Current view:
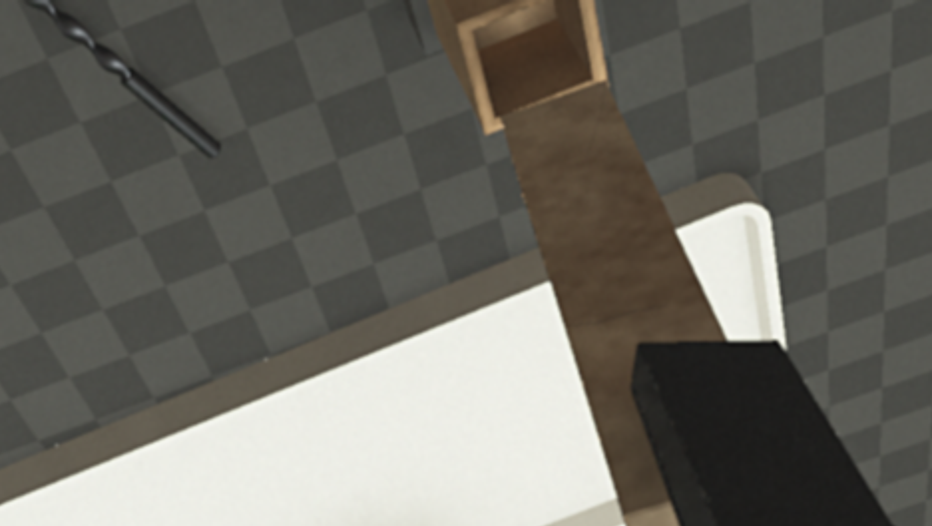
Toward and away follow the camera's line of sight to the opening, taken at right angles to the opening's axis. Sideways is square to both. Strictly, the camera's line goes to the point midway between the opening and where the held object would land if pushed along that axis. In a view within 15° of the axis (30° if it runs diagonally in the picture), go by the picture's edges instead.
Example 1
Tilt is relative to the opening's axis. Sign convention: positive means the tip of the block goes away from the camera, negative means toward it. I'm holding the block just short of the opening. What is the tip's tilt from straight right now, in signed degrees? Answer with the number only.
13
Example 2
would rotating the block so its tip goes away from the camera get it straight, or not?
no
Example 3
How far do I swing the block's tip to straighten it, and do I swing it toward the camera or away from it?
13°, toward the camera
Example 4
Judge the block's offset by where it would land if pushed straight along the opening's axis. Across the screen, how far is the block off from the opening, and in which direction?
2.5 mm to the left
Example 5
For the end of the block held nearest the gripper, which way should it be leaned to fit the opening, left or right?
right
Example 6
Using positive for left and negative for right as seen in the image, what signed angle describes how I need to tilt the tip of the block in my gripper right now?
3°
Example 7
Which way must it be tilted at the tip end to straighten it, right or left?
left
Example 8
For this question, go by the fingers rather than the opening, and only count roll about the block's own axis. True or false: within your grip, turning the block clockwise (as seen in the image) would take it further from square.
False
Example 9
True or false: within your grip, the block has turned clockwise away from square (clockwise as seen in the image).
False
